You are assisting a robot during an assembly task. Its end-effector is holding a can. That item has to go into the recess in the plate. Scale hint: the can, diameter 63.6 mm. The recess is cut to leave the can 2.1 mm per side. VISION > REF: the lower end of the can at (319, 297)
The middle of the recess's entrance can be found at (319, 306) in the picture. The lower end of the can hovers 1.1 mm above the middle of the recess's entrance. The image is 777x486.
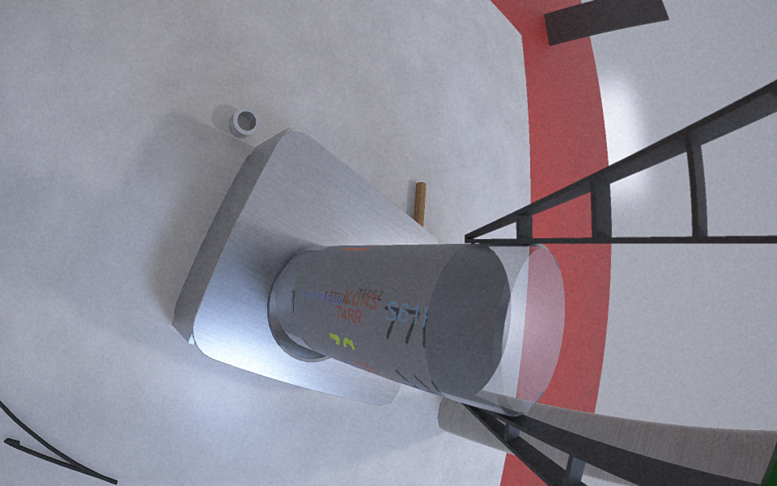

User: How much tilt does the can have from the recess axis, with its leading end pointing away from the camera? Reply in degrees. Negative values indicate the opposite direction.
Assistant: 0

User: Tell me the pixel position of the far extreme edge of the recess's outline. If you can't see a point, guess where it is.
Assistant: (359, 314)

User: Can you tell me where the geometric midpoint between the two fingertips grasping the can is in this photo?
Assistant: (467, 321)

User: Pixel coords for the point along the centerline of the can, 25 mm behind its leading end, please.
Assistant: (344, 302)

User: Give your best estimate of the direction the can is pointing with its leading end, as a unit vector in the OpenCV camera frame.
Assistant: [-0.70, 0.01, 0.72]

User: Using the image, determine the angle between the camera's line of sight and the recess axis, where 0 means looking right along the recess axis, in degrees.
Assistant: 34

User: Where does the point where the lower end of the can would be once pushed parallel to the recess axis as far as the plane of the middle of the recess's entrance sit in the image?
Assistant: (318, 297)

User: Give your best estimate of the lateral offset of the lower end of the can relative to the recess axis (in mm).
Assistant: 5.6
